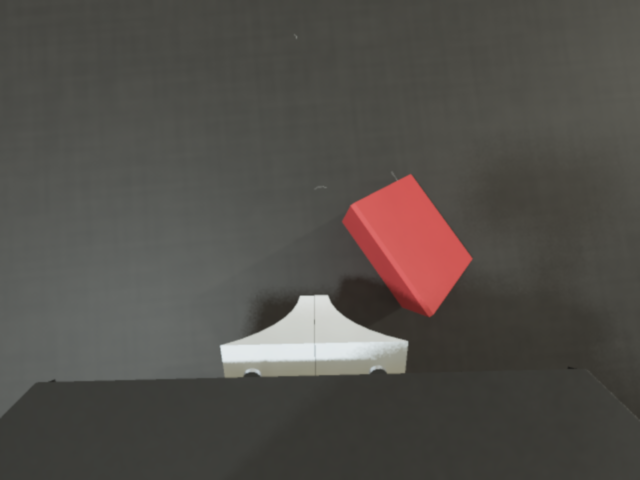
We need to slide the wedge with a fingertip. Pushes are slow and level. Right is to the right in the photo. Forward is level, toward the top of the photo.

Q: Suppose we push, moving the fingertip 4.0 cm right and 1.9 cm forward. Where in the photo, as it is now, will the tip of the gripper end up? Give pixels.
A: (410, 265)

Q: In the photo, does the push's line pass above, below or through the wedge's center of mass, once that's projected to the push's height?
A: Below it

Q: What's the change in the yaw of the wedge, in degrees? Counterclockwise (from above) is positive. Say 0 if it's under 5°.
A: 17

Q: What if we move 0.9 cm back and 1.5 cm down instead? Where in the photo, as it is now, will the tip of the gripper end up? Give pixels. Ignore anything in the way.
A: (314, 328)
